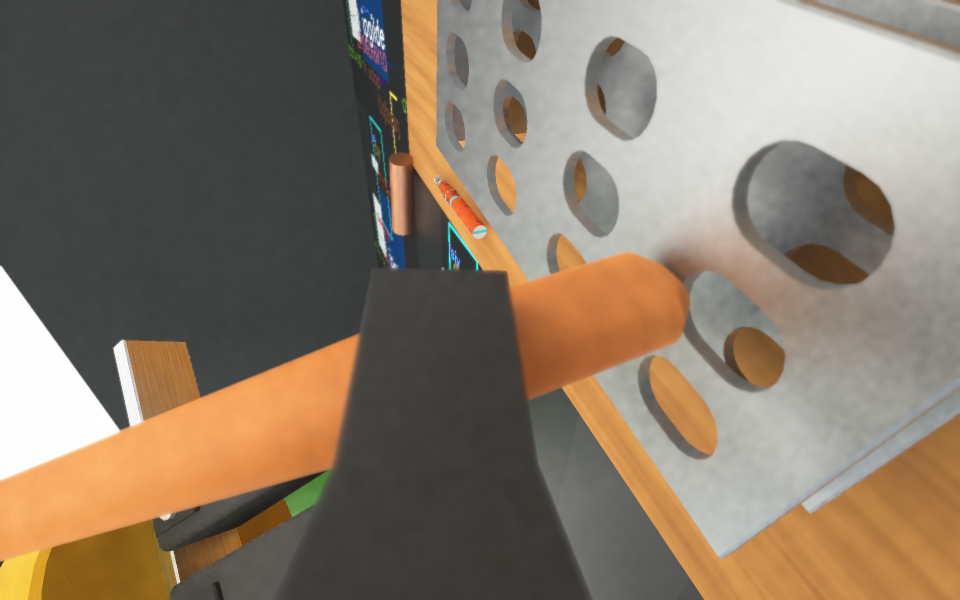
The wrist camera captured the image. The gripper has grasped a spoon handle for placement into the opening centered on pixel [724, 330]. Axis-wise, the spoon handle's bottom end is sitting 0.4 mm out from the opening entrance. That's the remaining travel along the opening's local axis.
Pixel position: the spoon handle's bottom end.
(666,290)

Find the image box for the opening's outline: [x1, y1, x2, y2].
[676, 271, 784, 391]

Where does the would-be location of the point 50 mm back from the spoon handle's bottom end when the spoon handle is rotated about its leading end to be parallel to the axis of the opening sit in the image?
(314,384)

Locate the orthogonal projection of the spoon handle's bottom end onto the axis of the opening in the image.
(721,330)

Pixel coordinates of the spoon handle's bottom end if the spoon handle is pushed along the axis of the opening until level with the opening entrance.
(668,289)

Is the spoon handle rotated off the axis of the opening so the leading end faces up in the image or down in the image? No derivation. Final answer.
Up

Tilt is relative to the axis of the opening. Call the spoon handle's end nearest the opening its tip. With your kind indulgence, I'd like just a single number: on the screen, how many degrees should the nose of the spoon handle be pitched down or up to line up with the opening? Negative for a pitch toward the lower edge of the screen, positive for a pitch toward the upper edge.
-3.3°

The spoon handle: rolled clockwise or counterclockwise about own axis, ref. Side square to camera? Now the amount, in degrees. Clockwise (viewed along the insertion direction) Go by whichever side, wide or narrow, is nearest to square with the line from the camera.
Counterclockwise, 34.2°

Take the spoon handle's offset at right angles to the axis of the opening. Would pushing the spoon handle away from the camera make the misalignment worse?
Yes

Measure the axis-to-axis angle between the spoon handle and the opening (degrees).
3.3°
